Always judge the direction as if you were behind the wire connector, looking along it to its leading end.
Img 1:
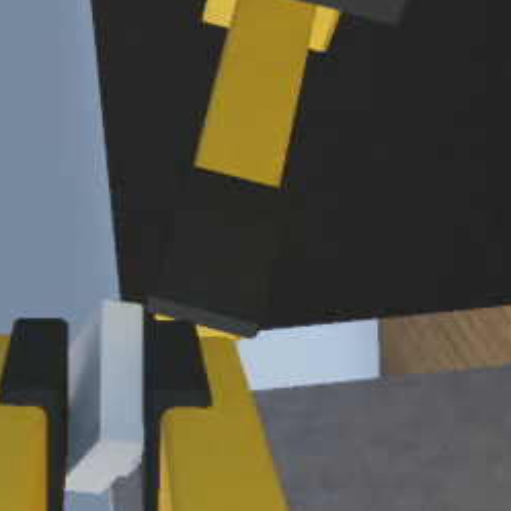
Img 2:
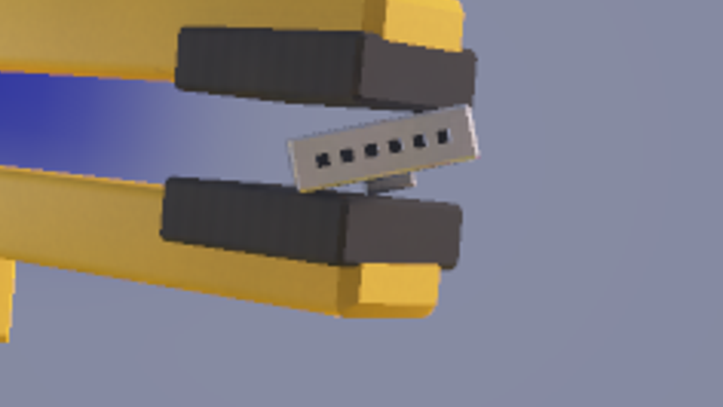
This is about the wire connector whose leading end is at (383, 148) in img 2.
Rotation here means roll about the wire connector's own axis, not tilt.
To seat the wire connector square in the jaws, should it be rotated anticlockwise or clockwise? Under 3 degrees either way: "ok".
anticlockwise
